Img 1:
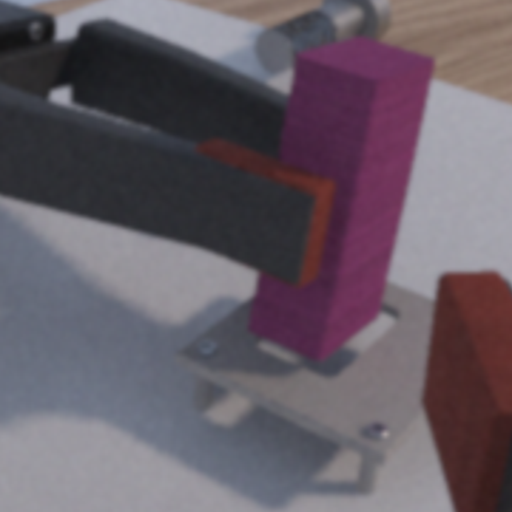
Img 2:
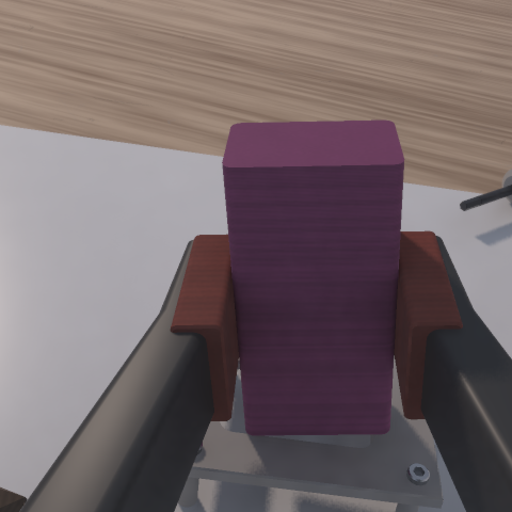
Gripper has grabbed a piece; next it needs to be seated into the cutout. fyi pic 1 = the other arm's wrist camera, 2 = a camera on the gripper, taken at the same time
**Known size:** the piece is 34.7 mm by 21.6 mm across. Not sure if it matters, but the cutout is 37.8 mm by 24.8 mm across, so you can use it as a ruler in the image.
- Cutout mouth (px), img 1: (329, 326)
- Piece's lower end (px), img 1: (315, 322)
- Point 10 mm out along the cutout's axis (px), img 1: (333, 295)
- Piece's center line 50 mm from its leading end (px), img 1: (352, 140)
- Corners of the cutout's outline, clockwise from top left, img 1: (248, 342), (327, 279), (405, 312), (332, 381)
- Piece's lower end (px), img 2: (317, 401)
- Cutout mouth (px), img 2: (298, 401)
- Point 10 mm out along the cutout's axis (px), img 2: (303, 372)
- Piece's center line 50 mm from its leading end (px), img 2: (314, 230)
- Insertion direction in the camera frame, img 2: [-0.13, 0.86, 0.50]
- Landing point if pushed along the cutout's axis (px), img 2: (315, 409)
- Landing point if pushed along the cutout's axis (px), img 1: (313, 331)

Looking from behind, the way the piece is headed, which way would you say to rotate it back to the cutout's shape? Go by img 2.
Clockwise.

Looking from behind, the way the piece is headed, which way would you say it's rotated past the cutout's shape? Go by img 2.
Counterclockwise.

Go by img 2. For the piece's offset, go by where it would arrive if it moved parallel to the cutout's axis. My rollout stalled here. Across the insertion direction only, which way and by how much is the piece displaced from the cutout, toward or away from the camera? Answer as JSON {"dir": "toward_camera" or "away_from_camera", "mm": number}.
{"dir": "toward_camera", "mm": 2}

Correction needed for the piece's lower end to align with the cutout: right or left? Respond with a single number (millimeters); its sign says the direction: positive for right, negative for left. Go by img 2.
-5

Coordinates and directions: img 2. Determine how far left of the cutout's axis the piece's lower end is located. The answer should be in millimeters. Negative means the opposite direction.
-5

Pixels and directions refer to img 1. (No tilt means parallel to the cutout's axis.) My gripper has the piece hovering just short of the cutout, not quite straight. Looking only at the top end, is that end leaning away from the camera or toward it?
Away from the camera.
